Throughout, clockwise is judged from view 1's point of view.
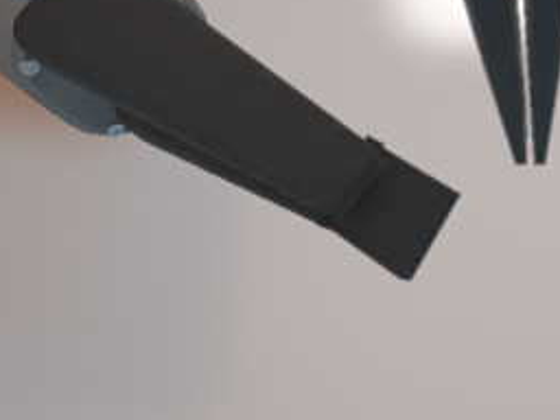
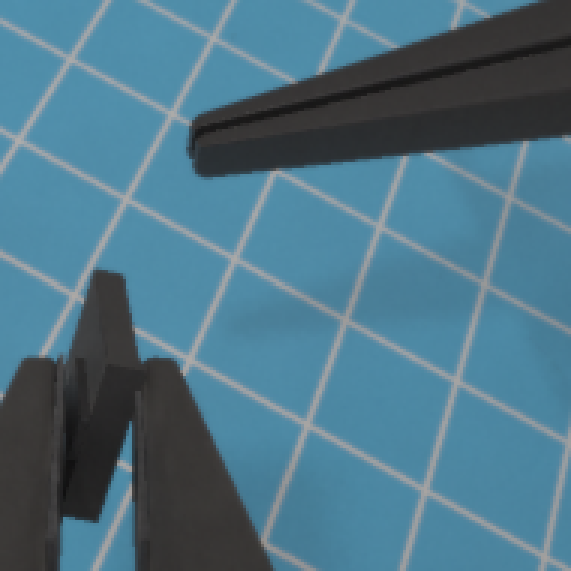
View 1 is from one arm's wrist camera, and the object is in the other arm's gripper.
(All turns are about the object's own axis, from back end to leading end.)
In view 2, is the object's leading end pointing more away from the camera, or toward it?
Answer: Away
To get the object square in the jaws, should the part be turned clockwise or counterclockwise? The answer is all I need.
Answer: Clockwise
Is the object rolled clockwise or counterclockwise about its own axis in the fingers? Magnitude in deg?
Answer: 15° counterclockwise
